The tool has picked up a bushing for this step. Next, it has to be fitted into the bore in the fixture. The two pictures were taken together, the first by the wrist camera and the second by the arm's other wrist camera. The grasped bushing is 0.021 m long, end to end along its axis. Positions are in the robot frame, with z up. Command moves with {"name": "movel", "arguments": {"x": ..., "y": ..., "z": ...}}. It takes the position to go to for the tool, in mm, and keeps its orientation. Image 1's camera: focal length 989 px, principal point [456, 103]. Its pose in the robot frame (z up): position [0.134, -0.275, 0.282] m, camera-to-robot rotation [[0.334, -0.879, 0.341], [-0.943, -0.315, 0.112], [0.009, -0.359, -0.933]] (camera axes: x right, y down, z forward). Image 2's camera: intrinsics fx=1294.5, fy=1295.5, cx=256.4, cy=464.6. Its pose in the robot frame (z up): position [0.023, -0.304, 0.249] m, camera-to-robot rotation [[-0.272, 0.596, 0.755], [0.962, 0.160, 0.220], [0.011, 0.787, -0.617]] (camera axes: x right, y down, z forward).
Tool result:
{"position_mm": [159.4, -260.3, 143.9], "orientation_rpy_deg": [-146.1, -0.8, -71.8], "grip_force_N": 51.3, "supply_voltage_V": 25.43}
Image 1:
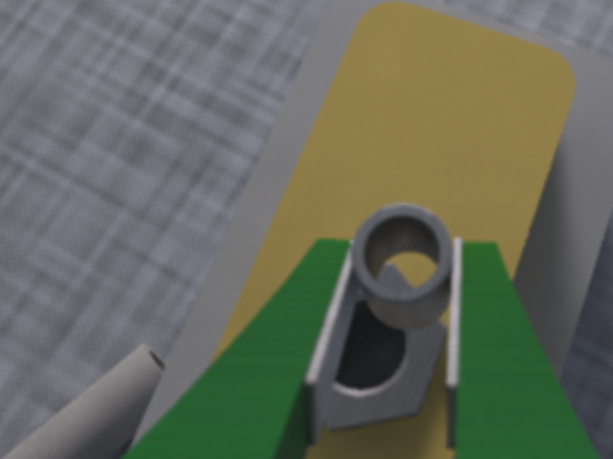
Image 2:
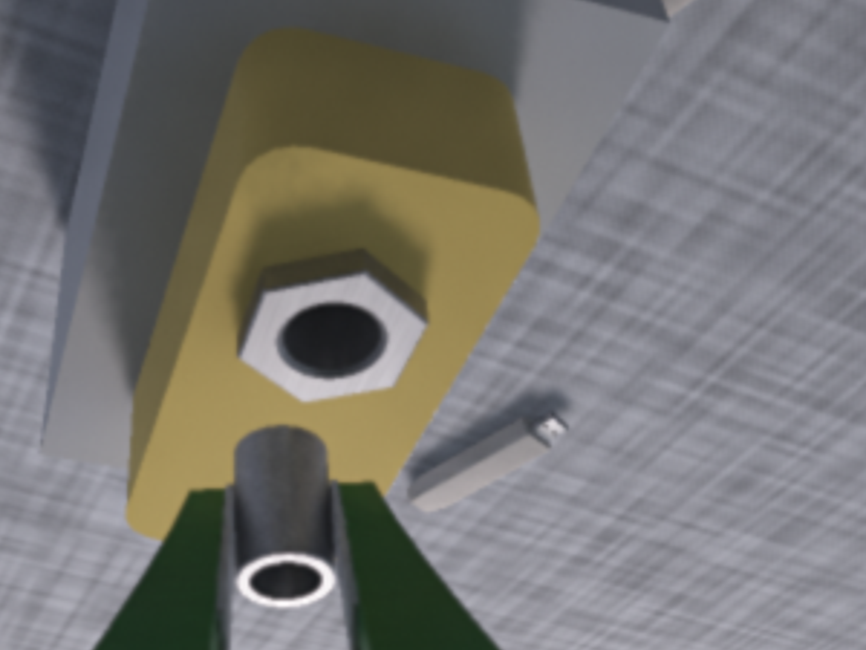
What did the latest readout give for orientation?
[-146.1, -0.8, -71.8]
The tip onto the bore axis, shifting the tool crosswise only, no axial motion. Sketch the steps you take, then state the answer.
Now at [159.4, -260.3, 143.9]
Move by [-8.9, 5.4, 0.0]
x: 159.4 - 8.9 = 150.5
y: -260.3 + 5.4 = -254.9
z: 143.9 + 0.0 = 143.9
So: {"name": "movel", "arguments": {"x": 150.5, "y": -254.9, "z": 143.9}}
